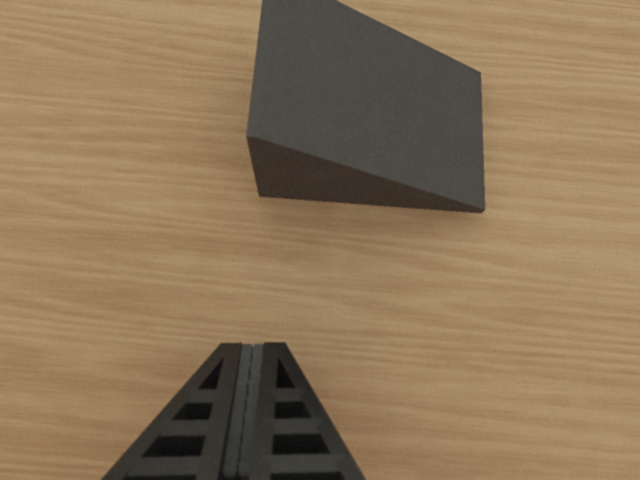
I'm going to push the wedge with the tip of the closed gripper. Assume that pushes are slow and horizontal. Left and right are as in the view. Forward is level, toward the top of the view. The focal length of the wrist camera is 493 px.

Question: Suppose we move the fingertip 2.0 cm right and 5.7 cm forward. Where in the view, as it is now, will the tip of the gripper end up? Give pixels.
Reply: (337, 145)

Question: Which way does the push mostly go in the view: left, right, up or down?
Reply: up

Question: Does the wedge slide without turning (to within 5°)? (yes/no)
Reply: yes

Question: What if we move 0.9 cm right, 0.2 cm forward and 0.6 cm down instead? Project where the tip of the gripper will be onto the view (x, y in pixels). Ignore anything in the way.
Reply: (292, 359)
